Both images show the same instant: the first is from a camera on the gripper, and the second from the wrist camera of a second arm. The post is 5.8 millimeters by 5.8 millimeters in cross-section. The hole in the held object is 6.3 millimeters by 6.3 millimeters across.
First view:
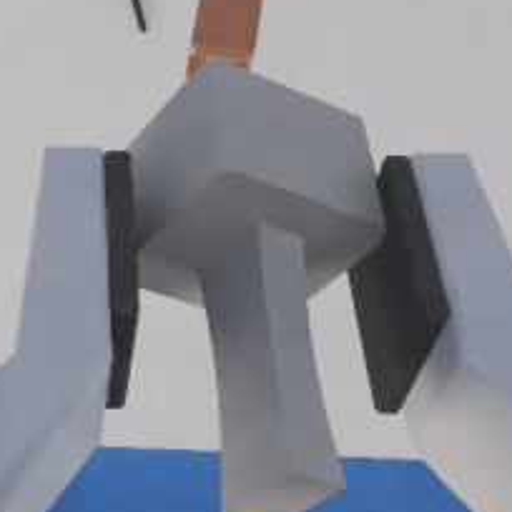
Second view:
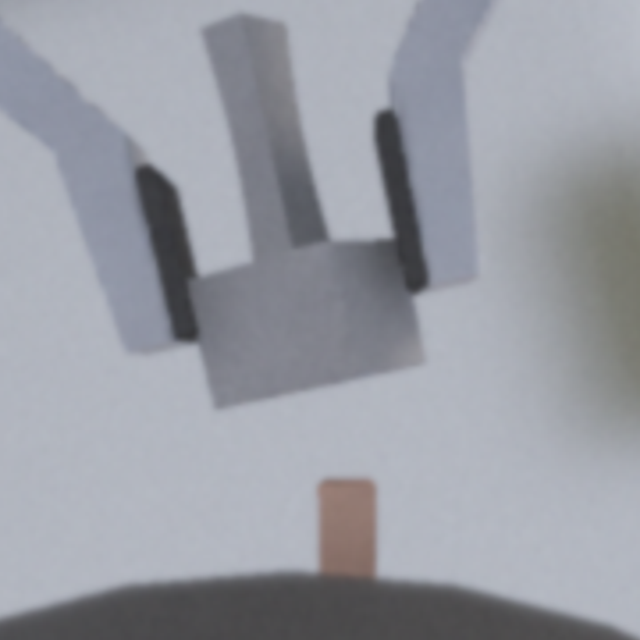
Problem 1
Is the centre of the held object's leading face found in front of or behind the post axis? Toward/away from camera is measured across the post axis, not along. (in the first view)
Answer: in front

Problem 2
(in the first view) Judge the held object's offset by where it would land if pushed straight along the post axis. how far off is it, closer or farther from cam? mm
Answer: closer, 1 mm

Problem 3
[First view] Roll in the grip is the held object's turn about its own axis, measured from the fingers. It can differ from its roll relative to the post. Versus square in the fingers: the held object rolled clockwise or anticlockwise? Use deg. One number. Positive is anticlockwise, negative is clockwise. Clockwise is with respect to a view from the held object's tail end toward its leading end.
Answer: -27

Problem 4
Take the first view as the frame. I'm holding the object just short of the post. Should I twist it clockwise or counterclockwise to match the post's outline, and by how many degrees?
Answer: Counterclockwise, 27 degrees.

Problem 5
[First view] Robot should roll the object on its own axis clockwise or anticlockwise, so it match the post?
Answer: anticlockwise

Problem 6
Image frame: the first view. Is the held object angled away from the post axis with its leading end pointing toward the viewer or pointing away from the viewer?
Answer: away

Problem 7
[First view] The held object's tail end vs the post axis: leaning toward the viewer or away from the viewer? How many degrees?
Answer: toward, 2 degrees

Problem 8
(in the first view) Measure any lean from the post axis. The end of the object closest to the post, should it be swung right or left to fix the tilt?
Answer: It should be swung right.

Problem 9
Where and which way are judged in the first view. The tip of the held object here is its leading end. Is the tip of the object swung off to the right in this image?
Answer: No.

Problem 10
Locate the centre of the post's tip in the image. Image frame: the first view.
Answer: [217, 74]

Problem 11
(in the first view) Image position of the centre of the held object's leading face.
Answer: [233, 143]

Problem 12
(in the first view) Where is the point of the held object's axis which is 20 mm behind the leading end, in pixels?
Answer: [260, 341]

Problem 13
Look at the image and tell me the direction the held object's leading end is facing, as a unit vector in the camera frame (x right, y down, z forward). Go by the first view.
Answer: [0.01, -0.76, 0.65]

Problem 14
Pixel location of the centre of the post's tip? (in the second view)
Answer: [347, 478]

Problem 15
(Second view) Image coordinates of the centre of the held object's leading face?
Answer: [322, 386]

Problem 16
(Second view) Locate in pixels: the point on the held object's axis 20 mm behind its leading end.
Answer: [275, 171]

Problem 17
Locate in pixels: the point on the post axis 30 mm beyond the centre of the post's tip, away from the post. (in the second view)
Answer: [345, 156]

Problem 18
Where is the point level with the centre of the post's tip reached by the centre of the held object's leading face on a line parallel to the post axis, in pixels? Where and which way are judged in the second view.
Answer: [323, 478]

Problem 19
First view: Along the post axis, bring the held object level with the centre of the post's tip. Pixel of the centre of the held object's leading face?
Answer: [244, 70]
